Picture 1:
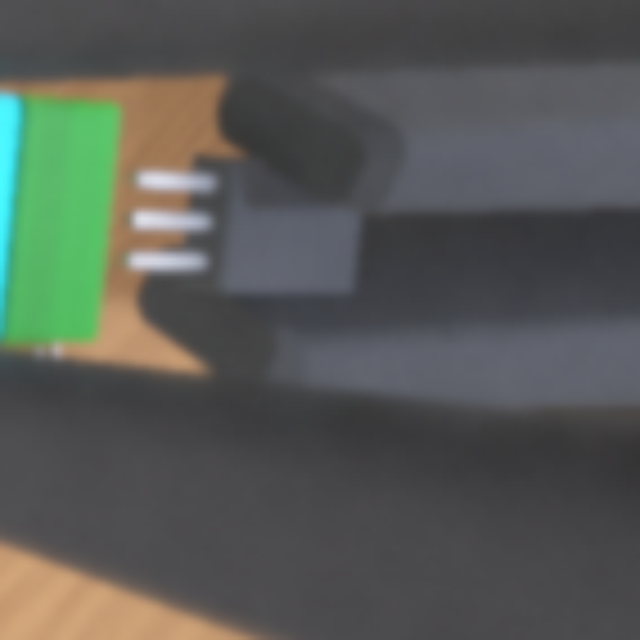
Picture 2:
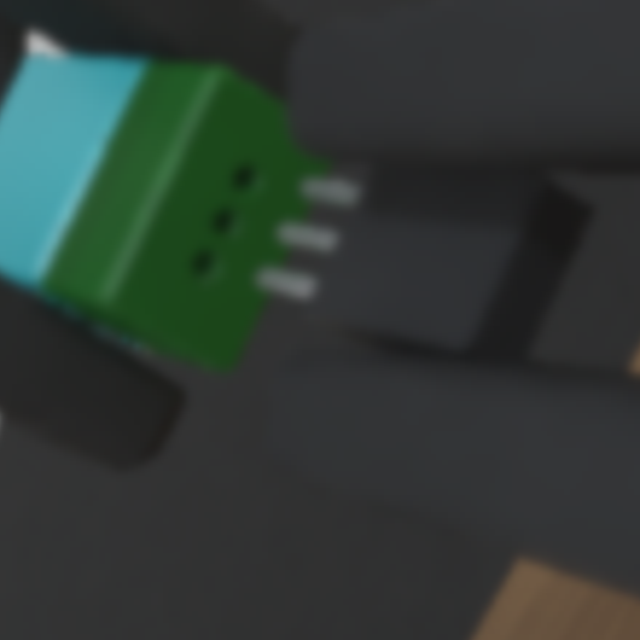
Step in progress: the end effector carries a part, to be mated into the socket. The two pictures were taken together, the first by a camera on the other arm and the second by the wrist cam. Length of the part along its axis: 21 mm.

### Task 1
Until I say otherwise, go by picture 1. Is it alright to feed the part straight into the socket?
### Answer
Yes. It's lined up and straight, so guide it straight in.

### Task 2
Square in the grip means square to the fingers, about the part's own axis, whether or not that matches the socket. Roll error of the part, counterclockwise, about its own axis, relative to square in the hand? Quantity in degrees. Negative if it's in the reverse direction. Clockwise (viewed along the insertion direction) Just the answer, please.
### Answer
-23
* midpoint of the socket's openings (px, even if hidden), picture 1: (54, 216)
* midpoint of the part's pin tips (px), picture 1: (129, 219)
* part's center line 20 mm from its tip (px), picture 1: (331, 226)
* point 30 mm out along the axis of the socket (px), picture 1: (360, 227)
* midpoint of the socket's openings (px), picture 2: (226, 222)
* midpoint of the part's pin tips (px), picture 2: (288, 233)
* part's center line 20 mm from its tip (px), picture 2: (519, 277)
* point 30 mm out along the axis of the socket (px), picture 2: (568, 286)
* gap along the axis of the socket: 7 mm
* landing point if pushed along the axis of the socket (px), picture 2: (224, 221)
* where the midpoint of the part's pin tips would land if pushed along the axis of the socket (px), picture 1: (55, 216)
